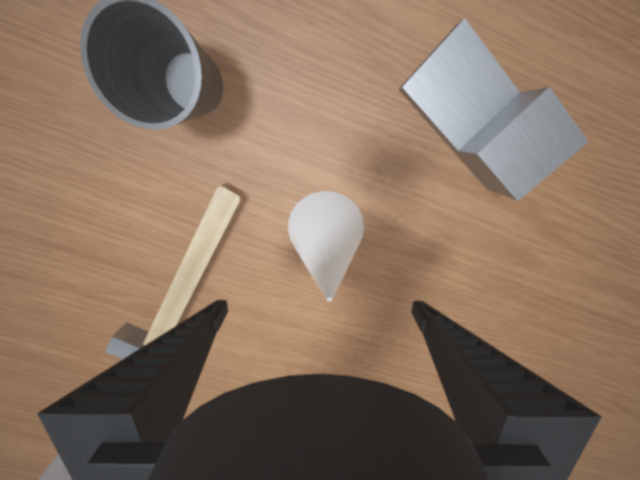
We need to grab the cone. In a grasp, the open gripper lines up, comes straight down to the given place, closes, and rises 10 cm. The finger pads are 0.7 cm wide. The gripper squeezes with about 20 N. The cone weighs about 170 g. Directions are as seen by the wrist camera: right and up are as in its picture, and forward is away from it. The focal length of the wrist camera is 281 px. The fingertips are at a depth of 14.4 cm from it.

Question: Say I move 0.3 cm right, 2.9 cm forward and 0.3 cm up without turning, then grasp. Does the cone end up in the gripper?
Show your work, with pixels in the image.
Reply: Open fingertips: (248, 290) and (401, 291)
Their height above the table: 11.3 cm
Way in: clear.
The fingers overlap it by 0.9 cm from their tips.
Width at the pads: 0.8 cm
Once gripped, the pads press on it about 15° from head-on.
Weight: about 170 g
Center of mass: (326, 240), 0.0 cm horizontally from the middle of where it's gripped
The pads can hold that.
Answer: Yes
